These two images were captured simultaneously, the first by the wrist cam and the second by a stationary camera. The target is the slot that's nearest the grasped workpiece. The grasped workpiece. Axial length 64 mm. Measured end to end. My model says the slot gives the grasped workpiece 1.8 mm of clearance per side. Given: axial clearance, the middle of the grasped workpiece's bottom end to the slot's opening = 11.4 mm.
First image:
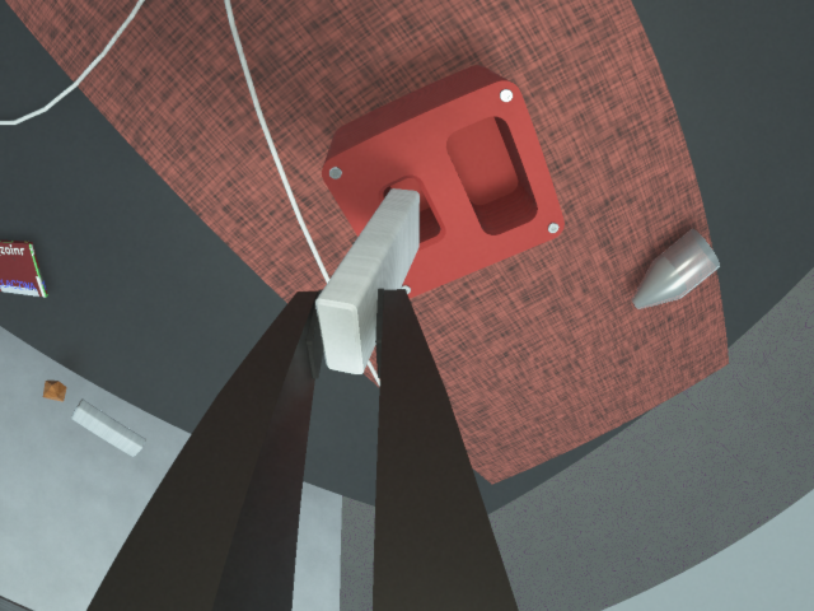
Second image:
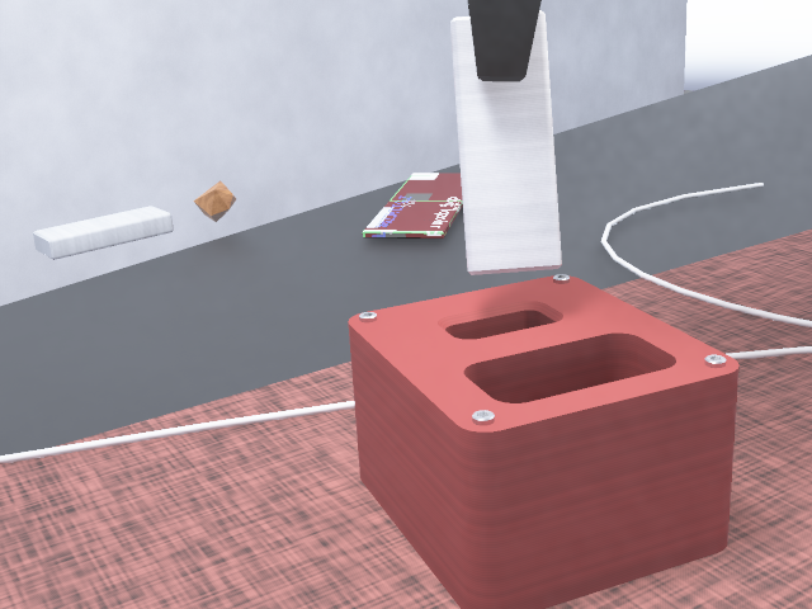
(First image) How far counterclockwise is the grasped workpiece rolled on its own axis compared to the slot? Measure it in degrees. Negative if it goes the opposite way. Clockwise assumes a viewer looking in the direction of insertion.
-25

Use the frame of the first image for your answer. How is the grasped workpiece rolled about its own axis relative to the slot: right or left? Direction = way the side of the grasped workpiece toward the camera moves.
right

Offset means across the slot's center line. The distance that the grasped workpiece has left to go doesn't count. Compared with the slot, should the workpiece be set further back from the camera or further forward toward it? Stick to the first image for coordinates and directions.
Further back

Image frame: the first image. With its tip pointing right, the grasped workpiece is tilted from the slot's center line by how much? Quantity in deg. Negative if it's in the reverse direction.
+18

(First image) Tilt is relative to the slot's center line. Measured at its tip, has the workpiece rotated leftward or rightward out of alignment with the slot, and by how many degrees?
Rightward, 18°
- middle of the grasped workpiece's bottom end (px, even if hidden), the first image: [405, 218]
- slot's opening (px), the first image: [412, 214]
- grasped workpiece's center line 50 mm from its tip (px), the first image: [357, 307]
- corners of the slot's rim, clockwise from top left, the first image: [379, 192], [414, 176], [443, 235], [411, 249]
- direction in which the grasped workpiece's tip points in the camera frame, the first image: [0.25, -0.61, 0.75]
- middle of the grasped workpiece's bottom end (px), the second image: [514, 271]
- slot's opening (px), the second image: [500, 319]
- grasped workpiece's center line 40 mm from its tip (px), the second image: [503, 112]
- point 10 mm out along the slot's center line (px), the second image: [499, 282]
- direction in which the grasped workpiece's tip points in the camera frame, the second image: [0.07, 1.00, 0.04]
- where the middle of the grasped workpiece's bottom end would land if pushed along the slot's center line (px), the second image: [515, 314]
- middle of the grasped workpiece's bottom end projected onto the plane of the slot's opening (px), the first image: [403, 205]

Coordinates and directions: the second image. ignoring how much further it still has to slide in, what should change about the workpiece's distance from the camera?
make it closer

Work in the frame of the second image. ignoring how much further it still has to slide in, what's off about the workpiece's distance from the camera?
it's too far
